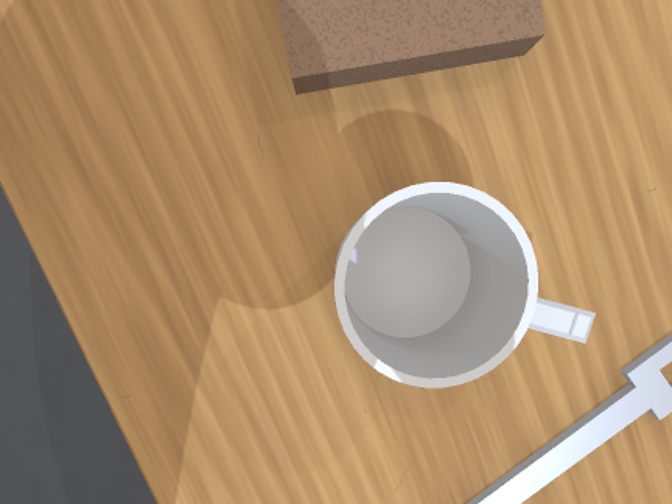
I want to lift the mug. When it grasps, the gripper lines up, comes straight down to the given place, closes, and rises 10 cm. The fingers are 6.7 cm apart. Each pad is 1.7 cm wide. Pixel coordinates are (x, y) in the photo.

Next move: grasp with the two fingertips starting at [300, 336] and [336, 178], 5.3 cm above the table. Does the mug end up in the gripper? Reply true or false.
false
